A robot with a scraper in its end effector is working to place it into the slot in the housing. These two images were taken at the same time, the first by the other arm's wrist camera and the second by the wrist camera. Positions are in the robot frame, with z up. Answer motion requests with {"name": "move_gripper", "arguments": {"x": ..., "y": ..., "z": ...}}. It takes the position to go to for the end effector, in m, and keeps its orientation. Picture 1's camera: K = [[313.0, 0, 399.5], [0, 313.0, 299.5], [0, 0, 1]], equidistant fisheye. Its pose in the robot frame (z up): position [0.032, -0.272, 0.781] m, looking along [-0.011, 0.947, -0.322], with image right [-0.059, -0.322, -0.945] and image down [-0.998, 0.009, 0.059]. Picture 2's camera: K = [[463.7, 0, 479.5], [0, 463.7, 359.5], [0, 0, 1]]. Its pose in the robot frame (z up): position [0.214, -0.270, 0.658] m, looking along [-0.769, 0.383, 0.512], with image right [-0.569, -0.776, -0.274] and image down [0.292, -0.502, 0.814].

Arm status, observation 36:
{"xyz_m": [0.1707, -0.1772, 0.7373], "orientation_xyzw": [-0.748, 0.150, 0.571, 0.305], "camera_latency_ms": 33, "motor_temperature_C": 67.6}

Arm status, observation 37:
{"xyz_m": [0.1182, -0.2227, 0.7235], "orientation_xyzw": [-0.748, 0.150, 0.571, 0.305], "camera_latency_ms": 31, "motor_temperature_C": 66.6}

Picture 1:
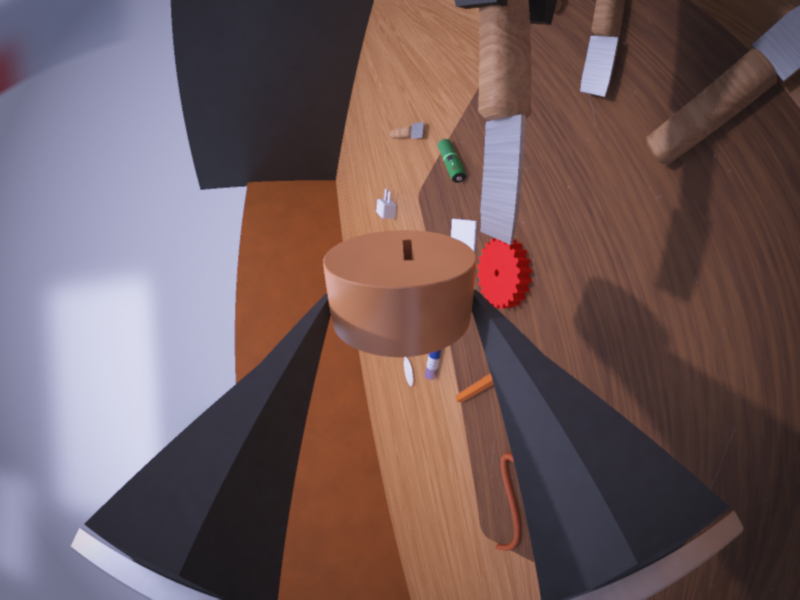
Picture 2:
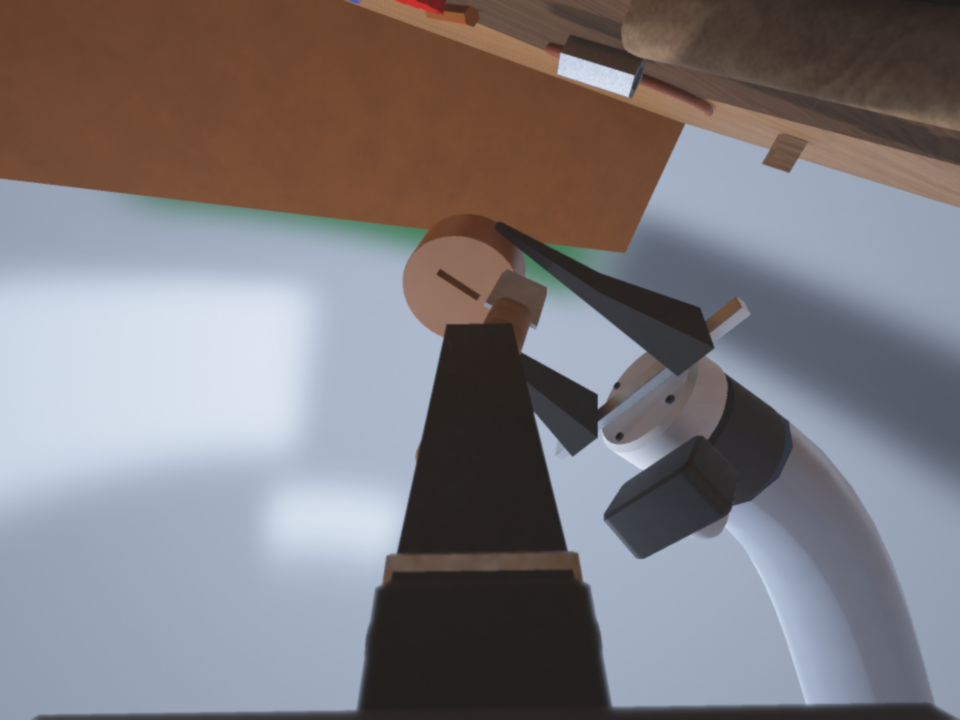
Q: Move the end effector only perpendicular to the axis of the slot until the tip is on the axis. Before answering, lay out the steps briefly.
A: Now at [0.1182, -0.2227, 0.7235]
Move by [0.0105, 0.0249, 0.0188]
x: 0.1182 + 0.0105 = 0.1287
y: -0.2227 + 0.0249 = -0.1978
z: 0.7235 + 0.0188 = 0.7423
Answer: {"name": "move_gripper", "arguments": {"x": 0.1287, "y": -0.1978, "z": 0.7423}}

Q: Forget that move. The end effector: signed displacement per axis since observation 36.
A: [-0.0525, -0.0455, -0.0138]

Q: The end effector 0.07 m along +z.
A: {"name": "move_gripper", "arguments": {"x": 0.1182, "y": -0.2227, "z": 0.7935}}
